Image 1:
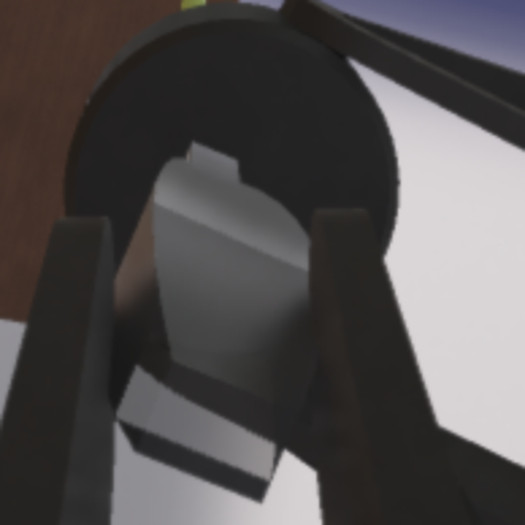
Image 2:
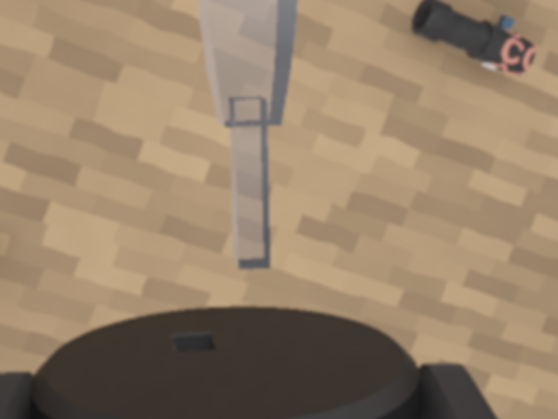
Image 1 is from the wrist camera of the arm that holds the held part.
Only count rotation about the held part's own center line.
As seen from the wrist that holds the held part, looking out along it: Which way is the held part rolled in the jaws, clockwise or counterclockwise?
clockwise

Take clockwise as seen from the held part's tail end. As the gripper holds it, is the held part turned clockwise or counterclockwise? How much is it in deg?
clockwise, 24 degrees

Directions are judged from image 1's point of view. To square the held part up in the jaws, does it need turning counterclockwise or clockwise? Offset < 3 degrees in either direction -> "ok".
counterclockwise
